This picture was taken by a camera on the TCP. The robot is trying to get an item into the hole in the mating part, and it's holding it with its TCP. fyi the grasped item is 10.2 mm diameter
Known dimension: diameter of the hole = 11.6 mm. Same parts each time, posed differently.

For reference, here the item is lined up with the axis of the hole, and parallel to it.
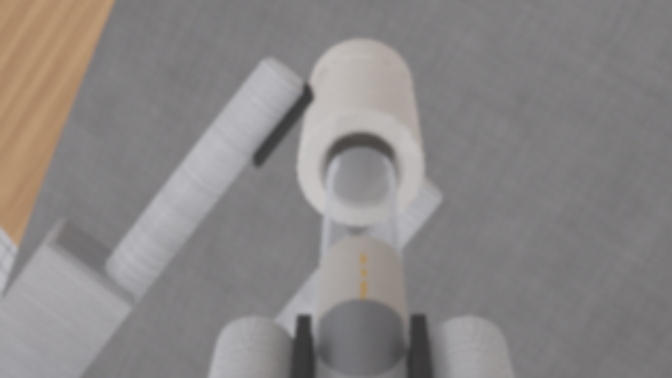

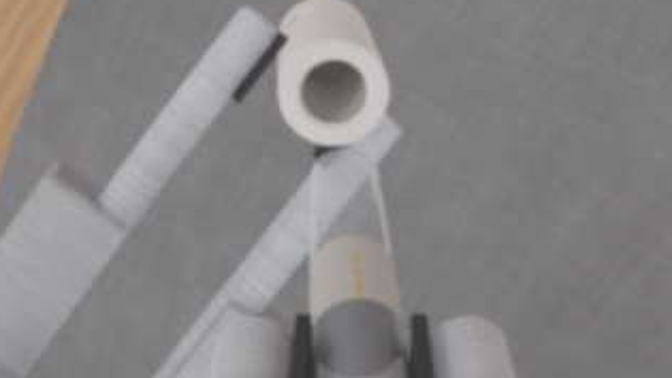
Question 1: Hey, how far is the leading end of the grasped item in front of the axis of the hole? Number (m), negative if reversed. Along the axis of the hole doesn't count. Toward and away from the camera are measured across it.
-0.0054

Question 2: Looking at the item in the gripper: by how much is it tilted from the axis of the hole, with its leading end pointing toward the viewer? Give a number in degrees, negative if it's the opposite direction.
+1.6
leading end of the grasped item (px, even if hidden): [344, 177]
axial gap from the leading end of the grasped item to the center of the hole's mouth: 0.0266 m

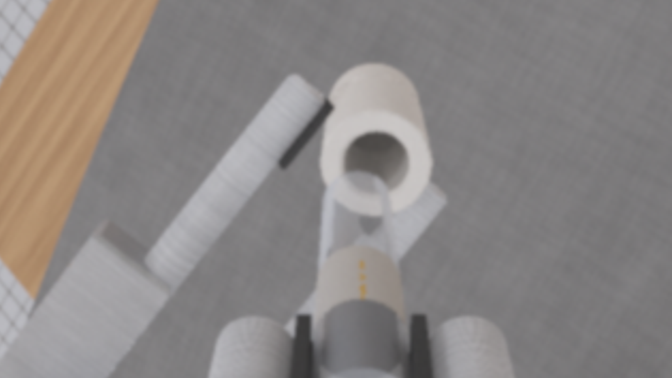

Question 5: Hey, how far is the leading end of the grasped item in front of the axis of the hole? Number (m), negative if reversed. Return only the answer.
+0.0015

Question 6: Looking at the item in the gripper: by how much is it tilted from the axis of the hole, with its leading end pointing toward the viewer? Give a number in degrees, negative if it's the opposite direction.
+0.4
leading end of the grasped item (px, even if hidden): [357, 201]
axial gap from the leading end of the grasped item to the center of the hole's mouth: 0.0238 m

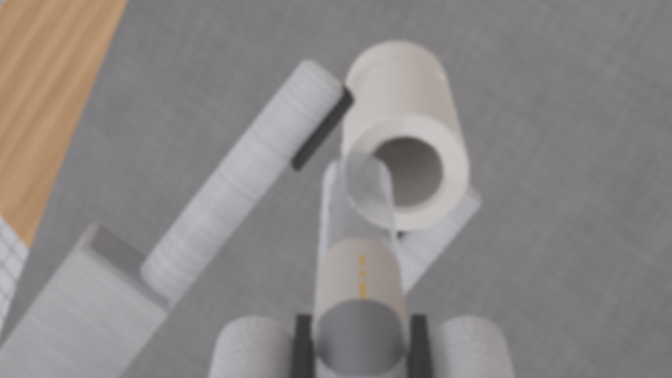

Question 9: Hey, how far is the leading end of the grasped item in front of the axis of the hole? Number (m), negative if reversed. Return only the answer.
-0.0006

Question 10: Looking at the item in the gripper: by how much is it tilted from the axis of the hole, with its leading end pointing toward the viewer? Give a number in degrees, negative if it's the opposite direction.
-1.0
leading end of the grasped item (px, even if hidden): [357, 182]
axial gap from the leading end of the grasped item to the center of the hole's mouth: 0.0008 m

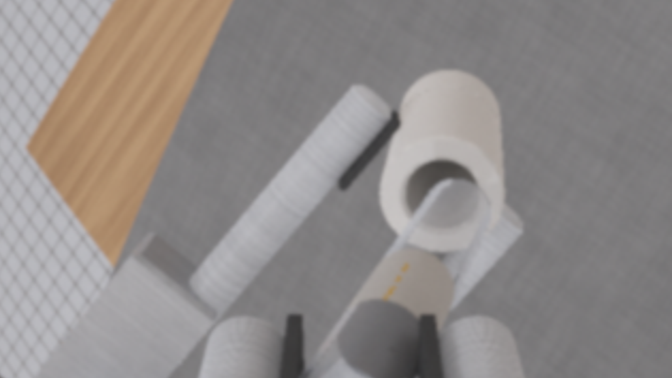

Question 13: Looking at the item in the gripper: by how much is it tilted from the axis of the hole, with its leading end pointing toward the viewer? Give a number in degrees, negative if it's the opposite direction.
-2.8
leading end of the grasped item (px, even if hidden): [459, 209]
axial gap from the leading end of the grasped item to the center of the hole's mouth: 0.0051 m

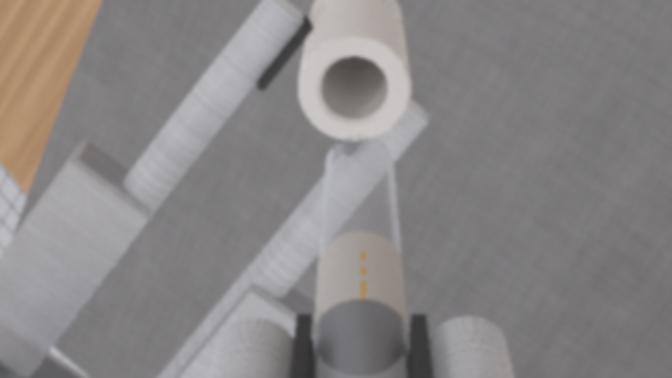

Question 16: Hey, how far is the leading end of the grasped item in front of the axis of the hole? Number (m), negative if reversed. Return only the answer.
-0.0027

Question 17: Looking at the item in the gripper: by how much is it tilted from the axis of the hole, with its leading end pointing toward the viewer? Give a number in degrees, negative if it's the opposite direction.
0.0
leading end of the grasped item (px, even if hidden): [359, 165]
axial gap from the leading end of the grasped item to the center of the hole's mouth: 0.0251 m

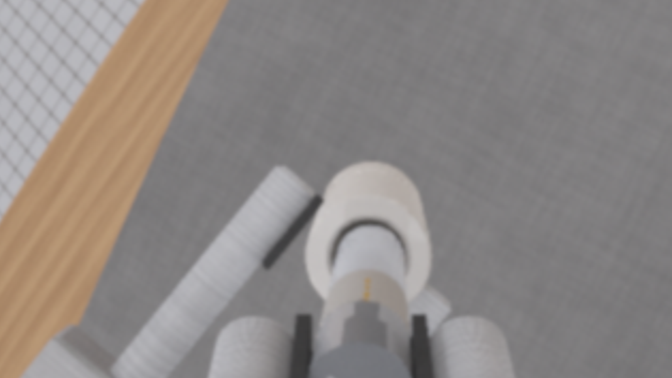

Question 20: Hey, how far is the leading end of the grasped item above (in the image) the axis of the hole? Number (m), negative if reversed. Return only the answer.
+0.0001

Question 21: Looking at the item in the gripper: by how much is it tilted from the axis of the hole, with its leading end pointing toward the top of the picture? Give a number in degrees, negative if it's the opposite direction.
-0.2
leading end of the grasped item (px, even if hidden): [370, 257]

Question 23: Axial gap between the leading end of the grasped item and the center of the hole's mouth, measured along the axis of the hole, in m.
Can't tell exactly from nearly end-on: probably 0.0000 to 0.0100 m. A look from the side would help.

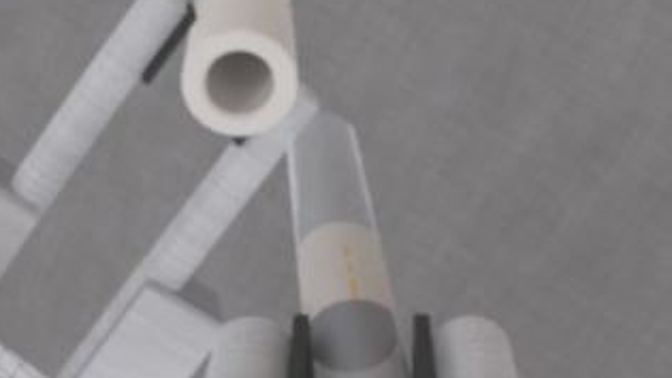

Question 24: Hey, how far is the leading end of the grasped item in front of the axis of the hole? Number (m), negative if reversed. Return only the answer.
-0.0001

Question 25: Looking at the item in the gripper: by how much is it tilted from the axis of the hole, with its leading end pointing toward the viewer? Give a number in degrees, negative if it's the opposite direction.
+1.1
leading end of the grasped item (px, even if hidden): [321, 139]
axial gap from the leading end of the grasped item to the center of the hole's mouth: 0.0215 m
